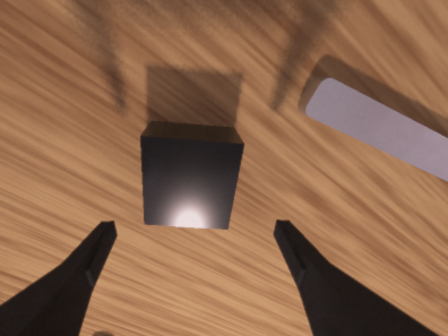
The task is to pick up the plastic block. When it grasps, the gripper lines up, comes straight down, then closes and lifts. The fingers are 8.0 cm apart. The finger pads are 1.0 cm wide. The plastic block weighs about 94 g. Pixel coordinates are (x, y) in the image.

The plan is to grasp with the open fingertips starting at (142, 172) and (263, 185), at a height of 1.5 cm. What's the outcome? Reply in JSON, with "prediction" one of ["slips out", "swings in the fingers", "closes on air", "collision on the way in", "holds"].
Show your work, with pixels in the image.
Way in: clear.
The fingers overlap it by 2.0 cm from their tips.
Width at the pads: 5.3 cm
Once gripped, the pads press on it head-on.
Weight: about 94 g
Center of mass: (189, 175), 0.3 cm horizontally from the middle of where it's gripped
The pads can hold that.
Answer: {"prediction": "holds"}
